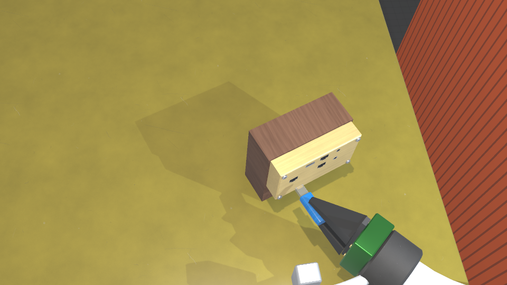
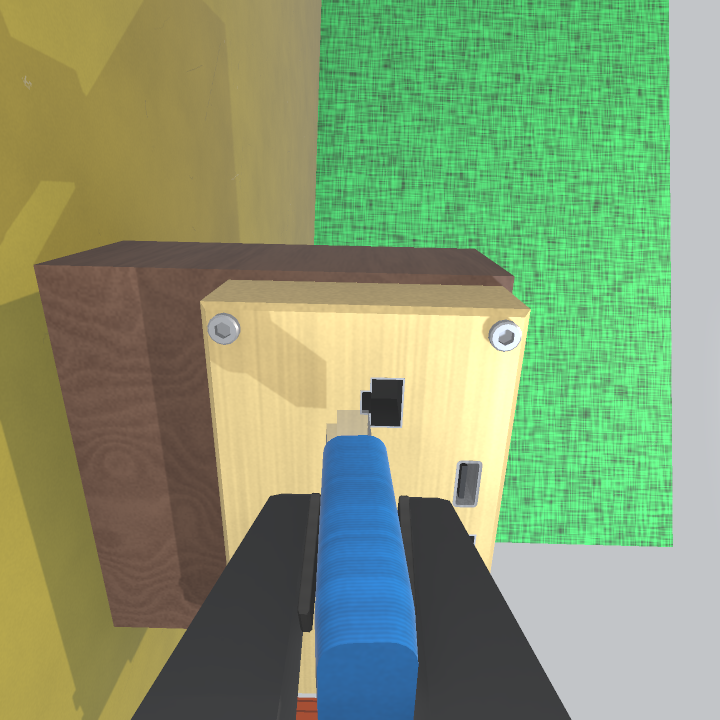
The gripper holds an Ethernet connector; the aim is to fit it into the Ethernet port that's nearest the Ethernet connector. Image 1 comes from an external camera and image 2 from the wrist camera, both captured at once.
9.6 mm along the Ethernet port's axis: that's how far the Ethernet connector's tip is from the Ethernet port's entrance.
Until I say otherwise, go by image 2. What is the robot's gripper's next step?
Swing the Ethernet connector's back end 3° to the left, pivoting on its tip. Move the Ethernet connector 8 mm to the right and 2 mm nearer to the camera. Then push it straight in.
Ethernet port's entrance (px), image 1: (293, 179)
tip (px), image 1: (298, 187)
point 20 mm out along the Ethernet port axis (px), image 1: (302, 191)
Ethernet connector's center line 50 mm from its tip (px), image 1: (320, 217)
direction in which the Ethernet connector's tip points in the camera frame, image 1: [-0.50, -0.73, 0.46]
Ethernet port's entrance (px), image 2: (386, 403)
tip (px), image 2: (352, 433)
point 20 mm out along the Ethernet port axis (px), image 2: (390, 448)
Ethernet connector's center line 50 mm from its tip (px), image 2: (364, 643)
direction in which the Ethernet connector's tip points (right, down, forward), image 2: [-0.04, -0.36, 0.93]
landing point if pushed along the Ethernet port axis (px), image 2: (353, 412)
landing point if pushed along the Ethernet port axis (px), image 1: (294, 181)
